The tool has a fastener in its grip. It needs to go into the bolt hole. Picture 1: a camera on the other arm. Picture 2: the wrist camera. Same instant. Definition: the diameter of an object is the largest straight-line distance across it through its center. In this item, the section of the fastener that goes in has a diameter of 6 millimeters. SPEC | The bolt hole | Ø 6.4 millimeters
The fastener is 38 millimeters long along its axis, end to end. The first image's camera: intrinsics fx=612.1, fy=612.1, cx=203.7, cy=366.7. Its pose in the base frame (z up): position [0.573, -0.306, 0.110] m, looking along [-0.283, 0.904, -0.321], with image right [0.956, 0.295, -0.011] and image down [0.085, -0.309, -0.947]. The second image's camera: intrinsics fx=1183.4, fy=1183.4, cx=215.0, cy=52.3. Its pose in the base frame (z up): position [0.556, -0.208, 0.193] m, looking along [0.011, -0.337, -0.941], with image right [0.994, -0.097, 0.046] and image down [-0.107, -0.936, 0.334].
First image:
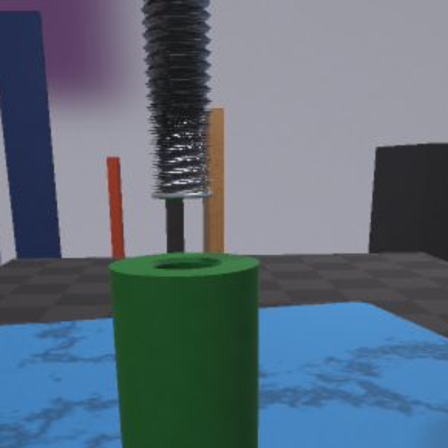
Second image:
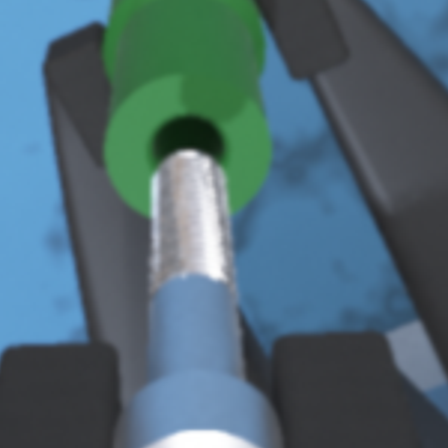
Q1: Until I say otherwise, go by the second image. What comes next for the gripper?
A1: It's lined up and straight, so slide it straight in.
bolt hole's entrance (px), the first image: [184, 263]
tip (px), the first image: [182, 197]
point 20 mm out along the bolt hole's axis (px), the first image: [176, 29]
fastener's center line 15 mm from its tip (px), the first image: [176, 14]
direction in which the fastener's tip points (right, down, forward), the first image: [0.02, 0.95, 0.32]
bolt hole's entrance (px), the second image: [188, 151]
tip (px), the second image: [189, 183]
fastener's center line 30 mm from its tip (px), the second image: [197, 413]
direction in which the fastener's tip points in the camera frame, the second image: [-0.04, -0.34, 0.94]
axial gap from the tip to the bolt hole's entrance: 6.1 mm
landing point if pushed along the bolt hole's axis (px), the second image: [188, 151]
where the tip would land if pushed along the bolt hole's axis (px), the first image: [184, 263]
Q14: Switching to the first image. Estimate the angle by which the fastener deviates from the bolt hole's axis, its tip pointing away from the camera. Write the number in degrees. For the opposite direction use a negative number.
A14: 0
